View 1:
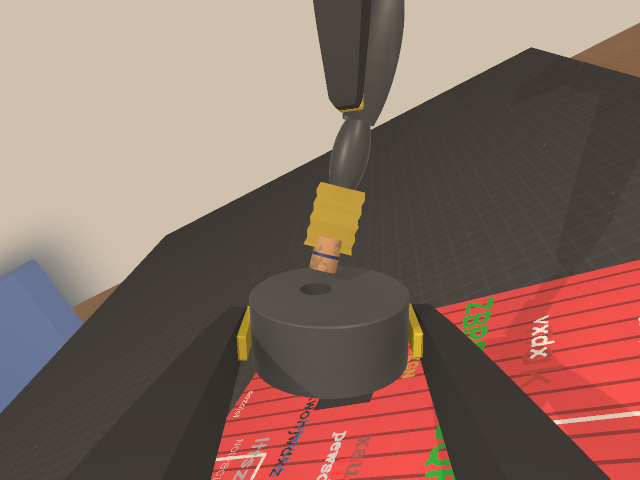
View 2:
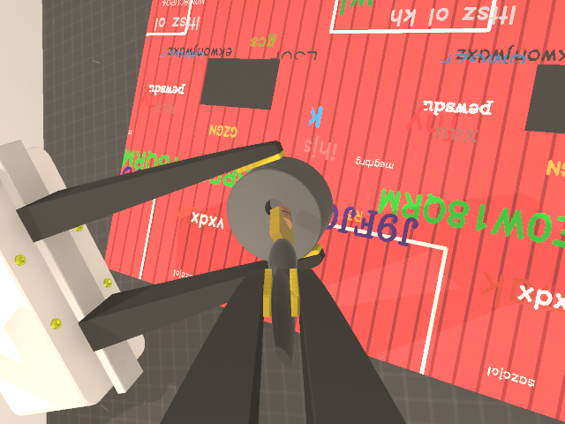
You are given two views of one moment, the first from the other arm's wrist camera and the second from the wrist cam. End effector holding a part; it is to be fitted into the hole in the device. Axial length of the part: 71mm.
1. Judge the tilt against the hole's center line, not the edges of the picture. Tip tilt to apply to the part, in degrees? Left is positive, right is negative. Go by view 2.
-19°

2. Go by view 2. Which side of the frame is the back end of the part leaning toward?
Right

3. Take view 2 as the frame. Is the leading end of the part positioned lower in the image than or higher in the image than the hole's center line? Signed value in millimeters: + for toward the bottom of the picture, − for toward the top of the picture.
0.0

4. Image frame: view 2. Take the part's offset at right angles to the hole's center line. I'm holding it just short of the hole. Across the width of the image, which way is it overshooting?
To the right.

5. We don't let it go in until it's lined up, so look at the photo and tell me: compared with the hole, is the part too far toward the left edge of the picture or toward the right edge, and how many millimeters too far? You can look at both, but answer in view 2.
Toward the right edge, 4.2 mm

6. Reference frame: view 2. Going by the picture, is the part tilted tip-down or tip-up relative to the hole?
tip-up
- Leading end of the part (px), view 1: (322,270)
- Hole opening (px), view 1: (315,289)
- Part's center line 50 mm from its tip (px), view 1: (369,77)
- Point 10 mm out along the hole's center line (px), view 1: (314,250)
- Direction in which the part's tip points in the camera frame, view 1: [-0.23, 0.97, 0.03]
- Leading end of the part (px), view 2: (281,213)
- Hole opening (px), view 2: (274,208)
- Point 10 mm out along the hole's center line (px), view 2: (265,218)
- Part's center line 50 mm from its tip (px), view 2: (283,302)
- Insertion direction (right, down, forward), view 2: [0.33, -0.36, 0.87]
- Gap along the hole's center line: 3.6 mm
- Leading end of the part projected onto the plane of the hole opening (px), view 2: (285,210)
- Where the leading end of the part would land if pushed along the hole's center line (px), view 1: (322,283)
